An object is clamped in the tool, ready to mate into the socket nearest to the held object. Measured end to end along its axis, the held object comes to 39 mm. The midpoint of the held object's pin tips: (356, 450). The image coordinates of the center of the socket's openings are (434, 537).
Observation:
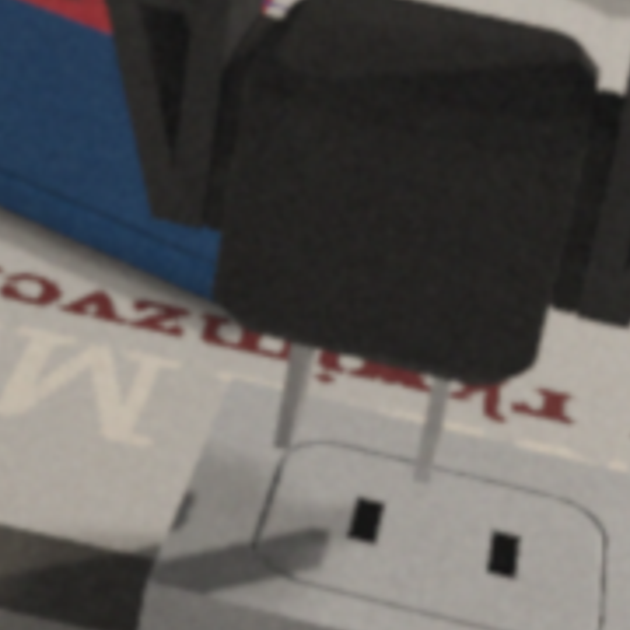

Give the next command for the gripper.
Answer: Twist the object 2° anticlockwise, as seen from its back end. Move the object 8.6 mm to the right and 1.0 mm toward the viewer. Then push it straight in.

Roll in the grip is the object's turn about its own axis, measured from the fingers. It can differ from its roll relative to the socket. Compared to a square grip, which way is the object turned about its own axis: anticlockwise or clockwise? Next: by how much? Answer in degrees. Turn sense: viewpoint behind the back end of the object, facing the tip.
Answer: 0°

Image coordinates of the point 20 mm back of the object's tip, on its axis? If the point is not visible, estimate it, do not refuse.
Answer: (394, 253)

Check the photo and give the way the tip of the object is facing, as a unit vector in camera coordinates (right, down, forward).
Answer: [-0.16, 0.92, 0.37]

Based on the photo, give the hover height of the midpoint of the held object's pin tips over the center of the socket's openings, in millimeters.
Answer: 6.1

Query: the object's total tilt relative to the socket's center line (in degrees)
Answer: 2
